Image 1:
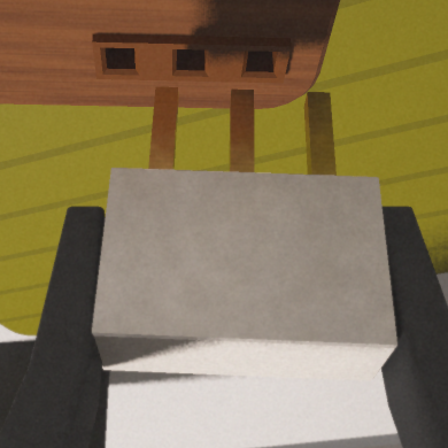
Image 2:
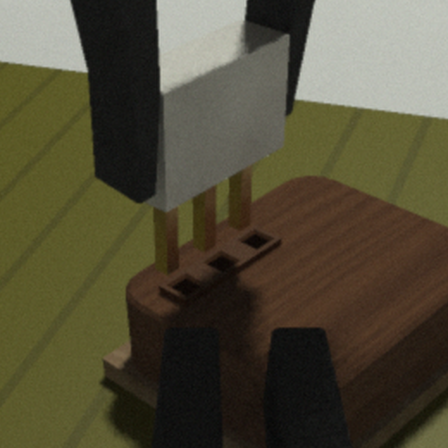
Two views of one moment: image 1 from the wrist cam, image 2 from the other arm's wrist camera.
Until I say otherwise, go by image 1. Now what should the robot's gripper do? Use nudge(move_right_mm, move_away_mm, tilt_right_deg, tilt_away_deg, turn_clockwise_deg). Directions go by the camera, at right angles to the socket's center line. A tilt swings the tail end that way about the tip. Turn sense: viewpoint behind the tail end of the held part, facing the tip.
nudge(-8.2, 1.8, 2, 0, 2)
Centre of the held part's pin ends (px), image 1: (241,97)
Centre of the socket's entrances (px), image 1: (191,63)
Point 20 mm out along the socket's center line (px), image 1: (191,159)
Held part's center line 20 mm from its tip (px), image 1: (241,201)
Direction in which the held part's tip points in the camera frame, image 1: [0.04, -0.87, 0.50]
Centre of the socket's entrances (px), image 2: (221,261)
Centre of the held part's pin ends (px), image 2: (204,246)
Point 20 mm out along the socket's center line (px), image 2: (219,186)
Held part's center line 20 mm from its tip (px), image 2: (204,165)
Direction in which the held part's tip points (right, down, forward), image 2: [0.02, 0.77, 0.63]
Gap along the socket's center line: 9.4 mm
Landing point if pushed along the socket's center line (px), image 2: (205,280)
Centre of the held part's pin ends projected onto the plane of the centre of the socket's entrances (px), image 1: (239,54)
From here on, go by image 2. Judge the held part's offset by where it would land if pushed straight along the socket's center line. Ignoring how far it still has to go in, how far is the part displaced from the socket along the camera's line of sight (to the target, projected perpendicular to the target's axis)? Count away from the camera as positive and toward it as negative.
-7.5 mm
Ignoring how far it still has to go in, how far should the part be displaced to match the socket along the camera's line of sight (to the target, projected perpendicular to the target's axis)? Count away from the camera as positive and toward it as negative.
+7.5 mm
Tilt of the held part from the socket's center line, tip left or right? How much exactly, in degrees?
2 degrees left
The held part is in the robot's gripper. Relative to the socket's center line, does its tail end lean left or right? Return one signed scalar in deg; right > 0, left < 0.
+2
